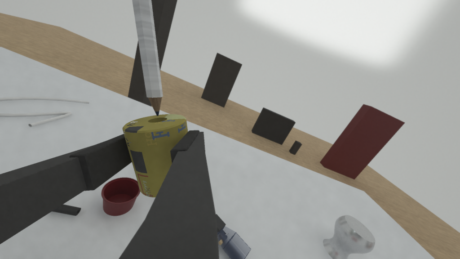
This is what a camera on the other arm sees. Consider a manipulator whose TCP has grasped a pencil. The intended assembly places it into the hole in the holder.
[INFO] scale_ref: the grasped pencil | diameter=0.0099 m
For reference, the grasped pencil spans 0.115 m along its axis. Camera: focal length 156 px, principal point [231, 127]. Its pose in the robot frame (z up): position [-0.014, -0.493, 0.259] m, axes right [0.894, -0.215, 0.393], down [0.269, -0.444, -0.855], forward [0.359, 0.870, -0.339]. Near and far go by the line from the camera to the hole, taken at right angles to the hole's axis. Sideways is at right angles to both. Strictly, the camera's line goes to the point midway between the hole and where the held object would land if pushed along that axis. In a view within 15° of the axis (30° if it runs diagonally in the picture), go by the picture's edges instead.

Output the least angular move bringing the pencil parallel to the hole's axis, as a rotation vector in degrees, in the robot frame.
[2, -3, 1]
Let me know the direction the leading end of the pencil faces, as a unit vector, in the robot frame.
[0.36, -0.17, -0.92]
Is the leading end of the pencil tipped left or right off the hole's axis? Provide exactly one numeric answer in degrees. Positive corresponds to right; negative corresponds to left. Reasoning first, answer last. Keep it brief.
Leading end at [157, 115]
50 mm back along its center line: [146, 33]
If it were straight, that would be at [140, 32]
The difference has a component of 5.5 px right
At about 1.92 px/mm, that's 5.5 / 1.92 = 2.9 mm
Its rear end leans asin(2.9 / 50) = 3° that way, so its leading end points left
=> -3
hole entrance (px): [157, 119]
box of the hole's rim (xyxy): [147, 117, 167, 122]
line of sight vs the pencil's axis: 79°
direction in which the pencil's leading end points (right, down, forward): [-0.01, 0.96, 0.29]
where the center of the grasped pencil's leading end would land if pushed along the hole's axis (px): [158, 118]
